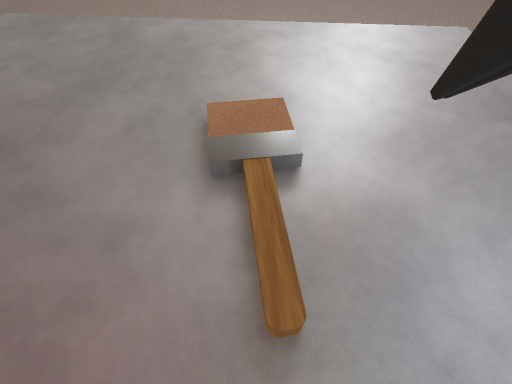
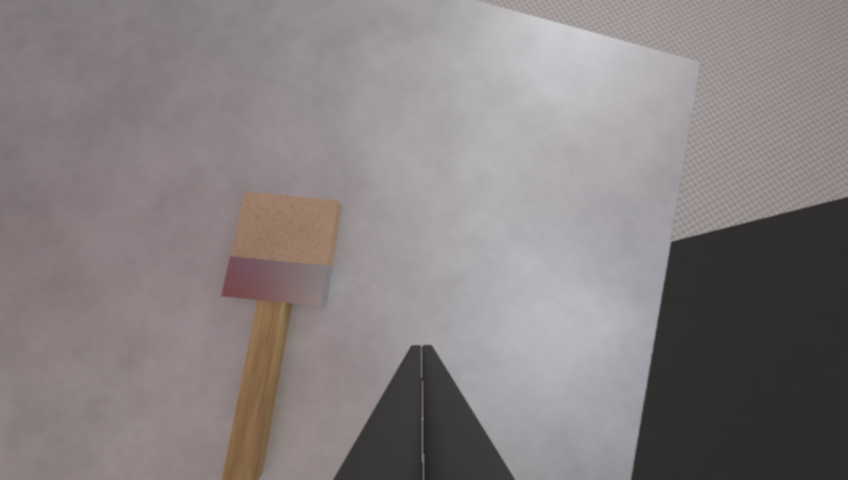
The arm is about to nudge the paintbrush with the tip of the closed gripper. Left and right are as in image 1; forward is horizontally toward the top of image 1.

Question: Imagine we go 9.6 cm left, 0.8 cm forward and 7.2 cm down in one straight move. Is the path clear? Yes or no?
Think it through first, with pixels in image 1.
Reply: Path of the gripper's tip: (438, 94) to (259, 175)
Height above the table: 6.0 cm to -1.2 cm
After 8.0 cm, a finger hits the paintbrush at (303, 153).
Answer: No
